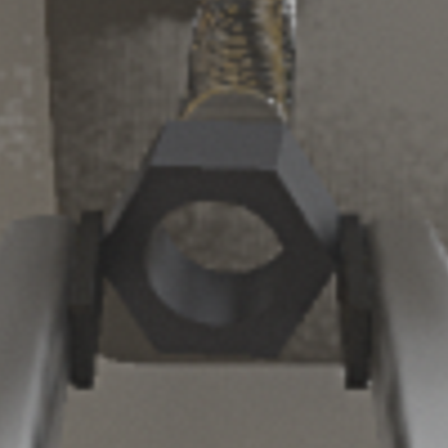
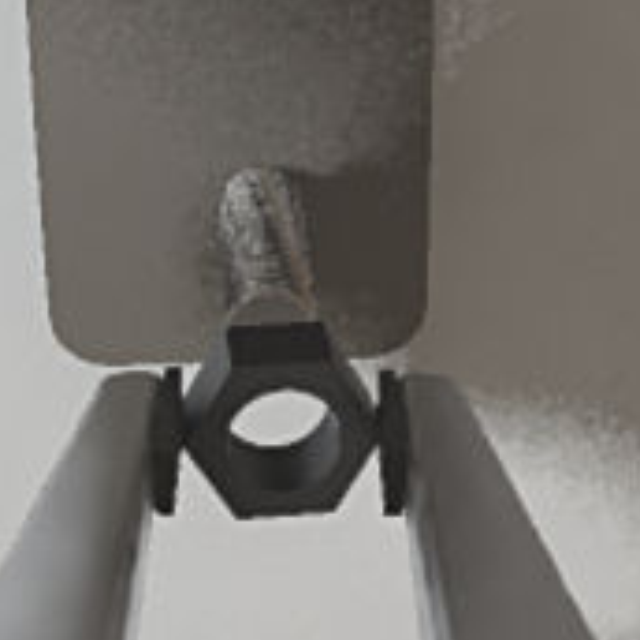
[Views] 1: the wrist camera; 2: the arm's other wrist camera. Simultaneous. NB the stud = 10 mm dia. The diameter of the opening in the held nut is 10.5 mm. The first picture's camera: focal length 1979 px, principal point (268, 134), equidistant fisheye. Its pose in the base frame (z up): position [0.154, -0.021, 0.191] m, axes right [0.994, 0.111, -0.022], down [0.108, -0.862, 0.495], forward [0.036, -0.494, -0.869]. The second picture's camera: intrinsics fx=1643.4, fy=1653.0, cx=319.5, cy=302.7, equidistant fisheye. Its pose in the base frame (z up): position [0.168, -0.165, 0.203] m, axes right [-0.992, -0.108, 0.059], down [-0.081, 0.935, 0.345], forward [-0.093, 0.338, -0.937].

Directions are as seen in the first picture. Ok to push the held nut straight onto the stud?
Not yet. Tilt the held nut's back end 4° right, pivoting on its leading end. Then push it straight on.
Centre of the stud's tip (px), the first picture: (234, 139)
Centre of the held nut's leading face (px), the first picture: (227, 213)
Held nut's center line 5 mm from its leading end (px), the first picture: (220, 242)
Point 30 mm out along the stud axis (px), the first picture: (218, 316)
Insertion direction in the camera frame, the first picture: [0.02, -0.42, 0.91]
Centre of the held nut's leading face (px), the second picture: (274, 397)
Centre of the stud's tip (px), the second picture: (269, 333)
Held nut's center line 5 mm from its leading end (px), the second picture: (280, 423)
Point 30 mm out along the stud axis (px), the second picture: (281, 486)
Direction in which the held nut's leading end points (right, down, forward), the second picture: [-0.13, -0.43, 0.89]
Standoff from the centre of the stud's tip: 13.8 mm
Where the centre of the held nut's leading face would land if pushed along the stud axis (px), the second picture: (269, 333)
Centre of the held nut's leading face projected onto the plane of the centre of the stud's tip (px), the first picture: (234, 139)

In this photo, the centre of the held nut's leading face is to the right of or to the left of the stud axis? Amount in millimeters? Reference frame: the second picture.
0.0 mm
